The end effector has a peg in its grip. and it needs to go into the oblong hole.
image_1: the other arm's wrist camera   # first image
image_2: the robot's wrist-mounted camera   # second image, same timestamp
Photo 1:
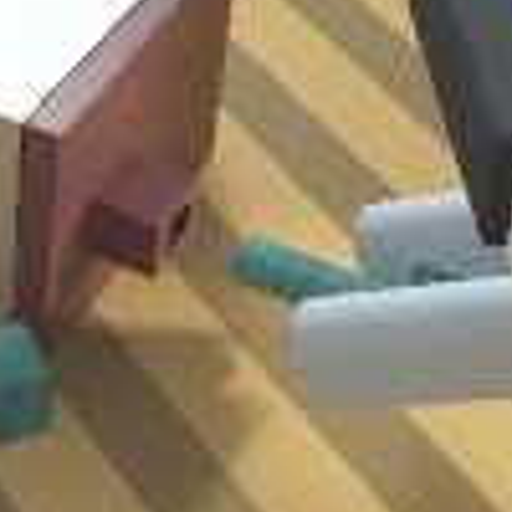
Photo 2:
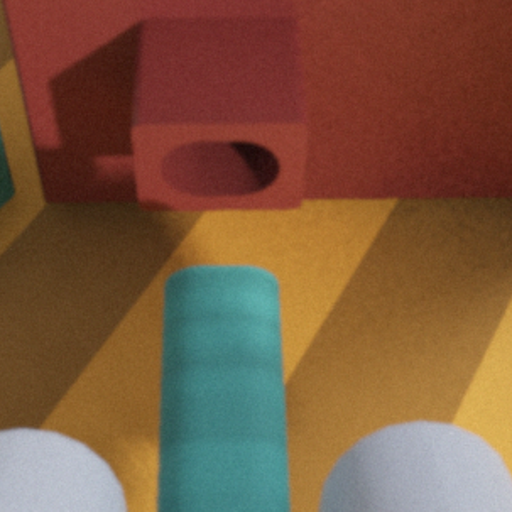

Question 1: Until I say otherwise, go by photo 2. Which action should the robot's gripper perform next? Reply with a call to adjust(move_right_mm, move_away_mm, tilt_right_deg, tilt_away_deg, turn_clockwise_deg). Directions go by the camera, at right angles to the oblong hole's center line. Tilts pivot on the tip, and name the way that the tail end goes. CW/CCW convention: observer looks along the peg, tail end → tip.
adjust(0.0, -0.5, 0, 0, 0)
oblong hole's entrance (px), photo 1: [176, 229]
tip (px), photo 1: [241, 256]
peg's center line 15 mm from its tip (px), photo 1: [328, 290]
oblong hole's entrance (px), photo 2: [220, 169]
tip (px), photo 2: [221, 287]
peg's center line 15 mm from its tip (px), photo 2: [223, 475]
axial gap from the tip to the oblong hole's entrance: 11.5 mm
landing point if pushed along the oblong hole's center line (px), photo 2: [220, 172]
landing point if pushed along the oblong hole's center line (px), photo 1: [176, 231]
